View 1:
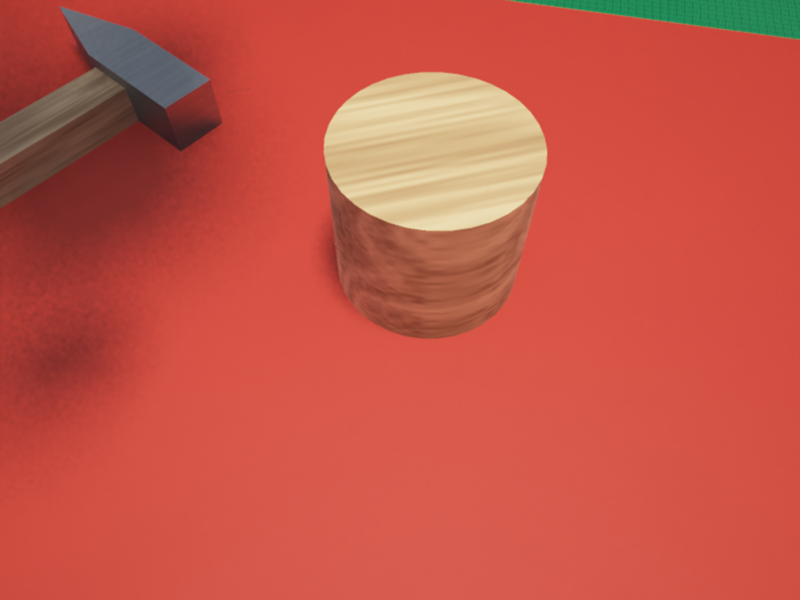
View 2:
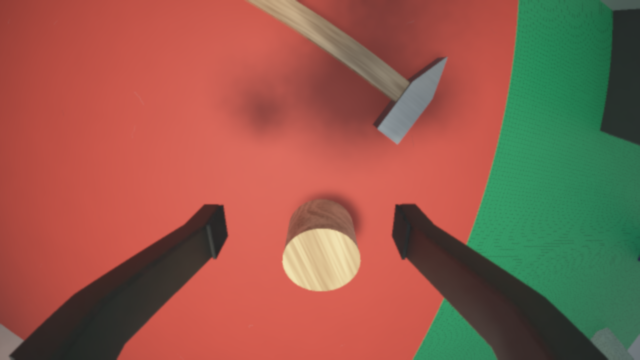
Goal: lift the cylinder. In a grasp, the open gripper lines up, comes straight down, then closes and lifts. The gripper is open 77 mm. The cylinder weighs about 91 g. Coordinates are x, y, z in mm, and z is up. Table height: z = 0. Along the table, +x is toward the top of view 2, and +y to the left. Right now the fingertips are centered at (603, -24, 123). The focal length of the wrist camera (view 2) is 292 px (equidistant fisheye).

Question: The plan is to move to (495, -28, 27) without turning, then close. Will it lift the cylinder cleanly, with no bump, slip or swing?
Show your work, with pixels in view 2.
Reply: Open fingertips: (276, 276) and (360, 276)
Their height above the table: 27 mm
Way in: clear.
The fingers overlap it by 26 mm from their tips.
They only catch its edge, so the first finger pushes it aside.
Answer: No

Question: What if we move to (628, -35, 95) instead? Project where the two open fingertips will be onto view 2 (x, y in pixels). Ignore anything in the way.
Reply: (257, 153) and (405, 153)

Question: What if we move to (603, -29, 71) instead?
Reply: (257, 182) and (381, 181)

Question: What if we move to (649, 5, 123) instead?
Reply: (157, 125) and (331, 119)

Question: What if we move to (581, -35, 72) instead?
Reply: (269, 215) and (388, 215)

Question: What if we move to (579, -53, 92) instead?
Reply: (295, 234) and (423, 231)

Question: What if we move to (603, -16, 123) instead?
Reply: (211, 220) and (377, 220)

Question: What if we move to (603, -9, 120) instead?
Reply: (199, 216) and (360, 218)

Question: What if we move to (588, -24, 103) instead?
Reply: (240, 228) and (381, 228)
